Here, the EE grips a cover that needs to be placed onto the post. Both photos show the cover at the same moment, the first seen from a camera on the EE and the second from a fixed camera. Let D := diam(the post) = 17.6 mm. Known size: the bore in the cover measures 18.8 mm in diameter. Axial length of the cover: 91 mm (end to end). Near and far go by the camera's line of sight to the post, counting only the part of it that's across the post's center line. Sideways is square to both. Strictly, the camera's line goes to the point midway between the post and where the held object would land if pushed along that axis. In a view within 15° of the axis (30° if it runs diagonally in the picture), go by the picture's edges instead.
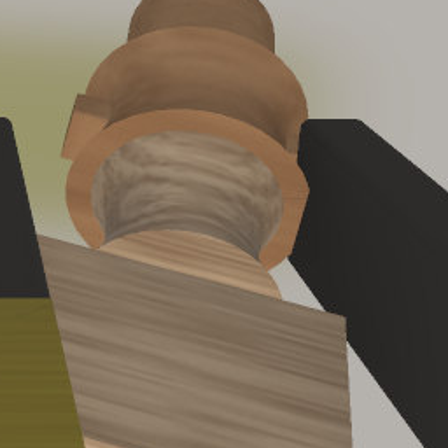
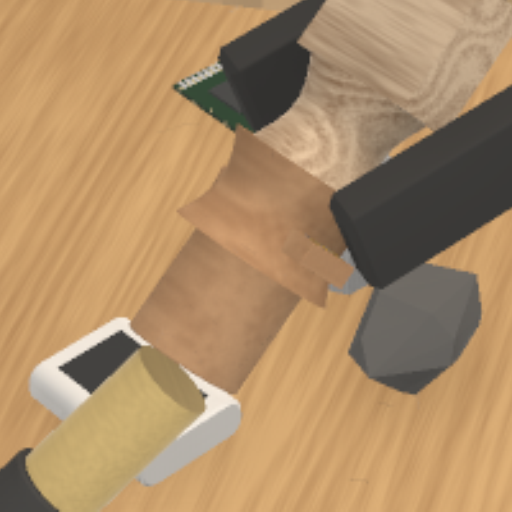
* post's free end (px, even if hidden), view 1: (204, 22)
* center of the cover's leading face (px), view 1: (200, 36)
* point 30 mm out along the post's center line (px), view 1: (253, 134)
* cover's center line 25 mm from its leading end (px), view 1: (192, 126)
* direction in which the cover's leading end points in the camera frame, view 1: [0.22, -0.61, 0.76]
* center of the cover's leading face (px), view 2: (182, 359)
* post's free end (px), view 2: (172, 379)
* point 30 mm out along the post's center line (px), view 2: (284, 272)
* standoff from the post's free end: 3.7 mm
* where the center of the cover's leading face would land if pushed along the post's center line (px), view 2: (168, 372)
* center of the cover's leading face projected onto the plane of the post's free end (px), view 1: (195, 24)

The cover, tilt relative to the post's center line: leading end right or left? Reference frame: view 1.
right

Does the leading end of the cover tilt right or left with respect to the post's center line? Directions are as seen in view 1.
right

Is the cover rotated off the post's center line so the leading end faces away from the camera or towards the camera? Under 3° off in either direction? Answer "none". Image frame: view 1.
away

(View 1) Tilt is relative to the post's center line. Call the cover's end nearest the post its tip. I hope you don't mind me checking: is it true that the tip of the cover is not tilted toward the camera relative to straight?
Yes

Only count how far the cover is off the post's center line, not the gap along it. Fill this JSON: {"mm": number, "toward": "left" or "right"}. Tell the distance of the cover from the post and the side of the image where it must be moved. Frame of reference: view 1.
{"mm": 1.6, "toward": "right"}

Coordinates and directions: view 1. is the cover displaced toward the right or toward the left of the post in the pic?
toward the left

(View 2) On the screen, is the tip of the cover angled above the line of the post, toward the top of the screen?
No

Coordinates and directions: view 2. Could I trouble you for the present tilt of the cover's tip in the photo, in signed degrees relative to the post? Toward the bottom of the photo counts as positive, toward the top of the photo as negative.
+12.3°
